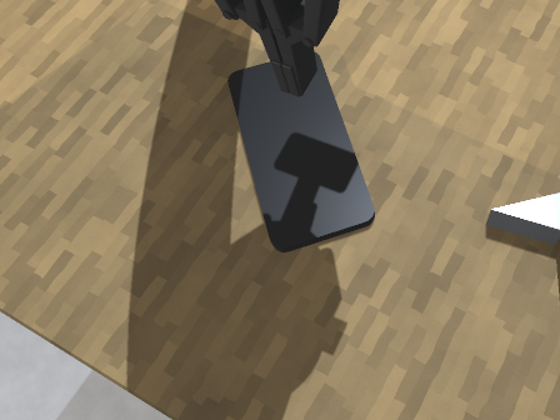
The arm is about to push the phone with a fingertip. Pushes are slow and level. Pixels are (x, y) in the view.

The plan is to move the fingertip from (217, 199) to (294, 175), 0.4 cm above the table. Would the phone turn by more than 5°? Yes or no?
Yes
